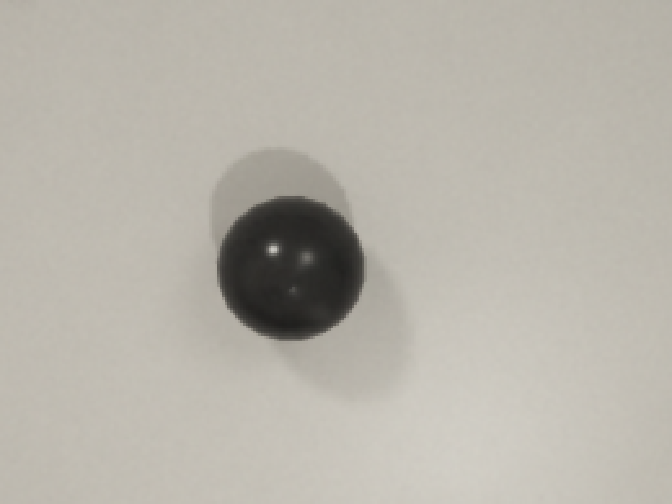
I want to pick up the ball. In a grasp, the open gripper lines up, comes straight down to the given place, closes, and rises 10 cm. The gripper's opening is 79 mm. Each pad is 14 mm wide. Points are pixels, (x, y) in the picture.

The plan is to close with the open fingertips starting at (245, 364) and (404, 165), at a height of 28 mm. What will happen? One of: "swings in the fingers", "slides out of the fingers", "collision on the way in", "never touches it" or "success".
success
